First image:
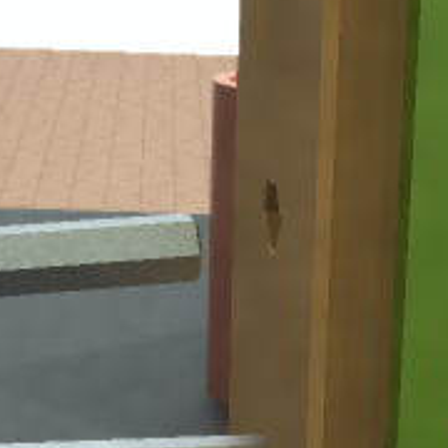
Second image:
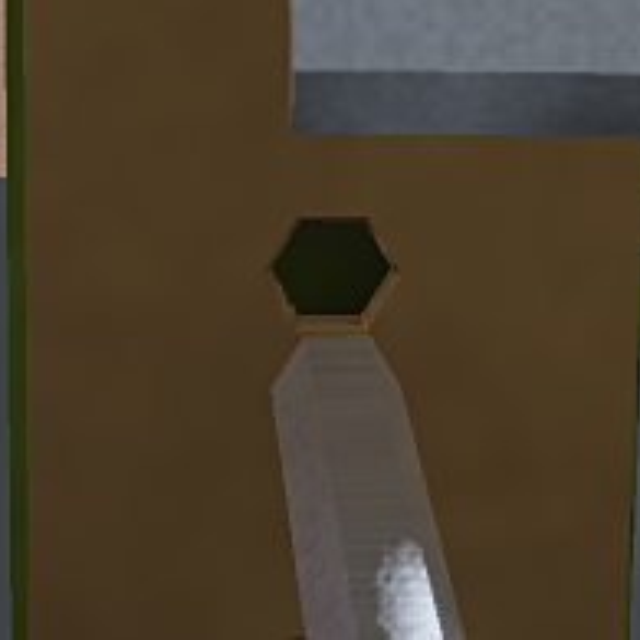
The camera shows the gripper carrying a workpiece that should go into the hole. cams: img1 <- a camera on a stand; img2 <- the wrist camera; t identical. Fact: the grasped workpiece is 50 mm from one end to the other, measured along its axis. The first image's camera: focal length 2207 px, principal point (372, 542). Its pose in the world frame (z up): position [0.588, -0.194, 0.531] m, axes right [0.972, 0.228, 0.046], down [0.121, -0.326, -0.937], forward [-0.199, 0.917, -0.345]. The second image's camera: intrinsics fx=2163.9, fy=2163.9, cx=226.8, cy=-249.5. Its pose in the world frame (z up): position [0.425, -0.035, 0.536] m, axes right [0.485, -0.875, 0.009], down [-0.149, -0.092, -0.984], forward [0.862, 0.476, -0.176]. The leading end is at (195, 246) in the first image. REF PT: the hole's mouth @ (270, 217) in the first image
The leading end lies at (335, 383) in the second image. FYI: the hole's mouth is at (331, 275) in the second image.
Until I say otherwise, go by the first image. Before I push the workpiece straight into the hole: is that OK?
No. Tilt the workpiece's back end 3° up in the image and 3° away from the camera, pivoting on its leading end. Move the workpiece 3 mm up in the image and 1 mm towards the camera. Then slide it straight in.
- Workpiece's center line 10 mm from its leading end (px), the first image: (96, 254)
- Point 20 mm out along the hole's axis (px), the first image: (71, 219)
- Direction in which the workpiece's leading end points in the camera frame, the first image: [0.95, -0.11, 0.30]
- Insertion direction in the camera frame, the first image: [0.96, -0.05, 0.26]
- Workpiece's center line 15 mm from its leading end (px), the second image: (367, 543)
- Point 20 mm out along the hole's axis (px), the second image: (348, 446)
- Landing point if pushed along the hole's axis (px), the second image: (329, 322)
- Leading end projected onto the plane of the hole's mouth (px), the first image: (269, 245)
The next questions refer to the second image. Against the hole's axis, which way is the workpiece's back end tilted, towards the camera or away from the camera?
Away
